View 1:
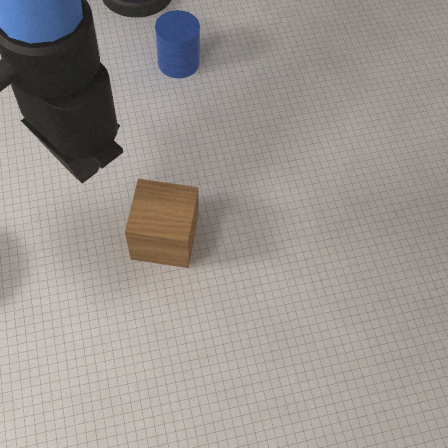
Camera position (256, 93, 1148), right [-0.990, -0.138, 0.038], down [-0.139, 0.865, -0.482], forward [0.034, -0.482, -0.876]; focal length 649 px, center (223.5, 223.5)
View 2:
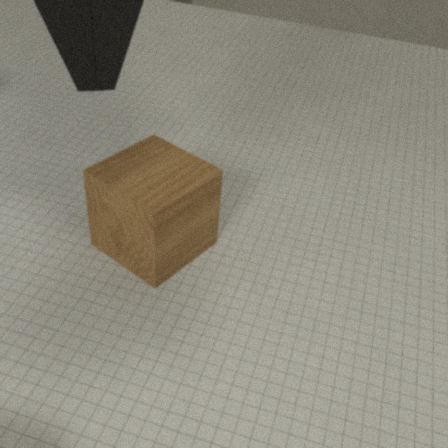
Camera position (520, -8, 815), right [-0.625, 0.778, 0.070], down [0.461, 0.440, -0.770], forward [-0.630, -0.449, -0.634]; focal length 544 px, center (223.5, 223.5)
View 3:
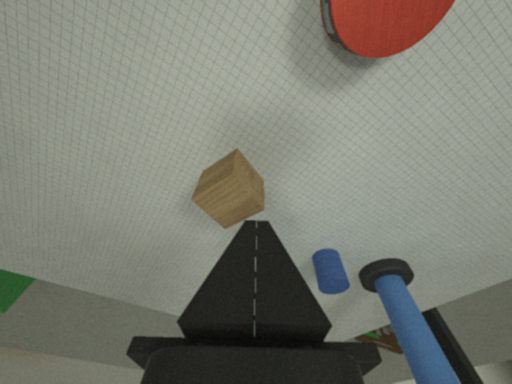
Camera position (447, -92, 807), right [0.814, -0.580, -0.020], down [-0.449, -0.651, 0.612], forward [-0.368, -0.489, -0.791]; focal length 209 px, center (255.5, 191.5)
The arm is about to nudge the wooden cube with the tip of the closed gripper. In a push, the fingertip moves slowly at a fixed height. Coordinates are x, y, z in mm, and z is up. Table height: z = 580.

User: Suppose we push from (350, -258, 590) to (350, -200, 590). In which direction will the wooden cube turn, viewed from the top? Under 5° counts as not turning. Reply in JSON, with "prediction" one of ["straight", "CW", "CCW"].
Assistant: {"prediction": "CCW"}
